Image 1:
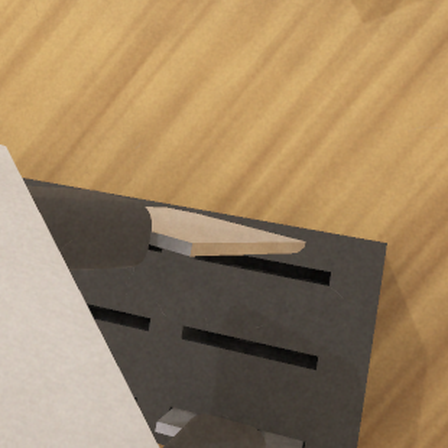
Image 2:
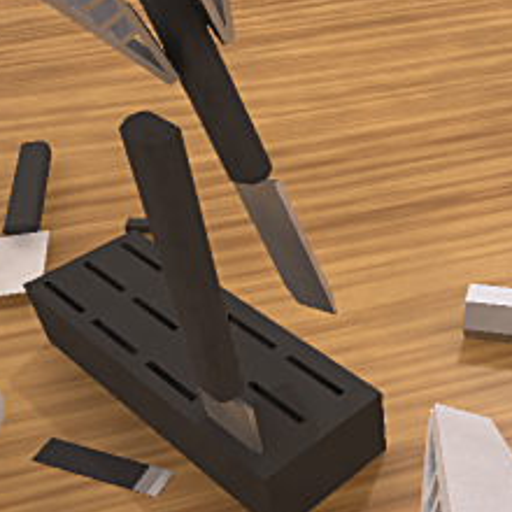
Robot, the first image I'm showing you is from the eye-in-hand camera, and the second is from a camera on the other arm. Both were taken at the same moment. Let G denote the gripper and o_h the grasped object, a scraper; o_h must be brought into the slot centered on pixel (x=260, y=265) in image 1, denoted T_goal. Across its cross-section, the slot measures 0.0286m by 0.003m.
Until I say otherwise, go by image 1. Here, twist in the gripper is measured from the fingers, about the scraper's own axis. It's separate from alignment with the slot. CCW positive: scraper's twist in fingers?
+21°

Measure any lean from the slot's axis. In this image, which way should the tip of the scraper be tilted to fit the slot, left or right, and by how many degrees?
Left, 21 degrees

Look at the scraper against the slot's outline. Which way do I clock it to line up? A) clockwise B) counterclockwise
B

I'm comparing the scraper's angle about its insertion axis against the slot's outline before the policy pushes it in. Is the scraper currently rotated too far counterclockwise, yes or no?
No.

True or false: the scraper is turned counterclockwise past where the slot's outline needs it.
False

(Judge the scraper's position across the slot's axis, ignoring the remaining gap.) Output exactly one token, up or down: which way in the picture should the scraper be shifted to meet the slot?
down

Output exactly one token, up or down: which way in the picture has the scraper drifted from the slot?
up
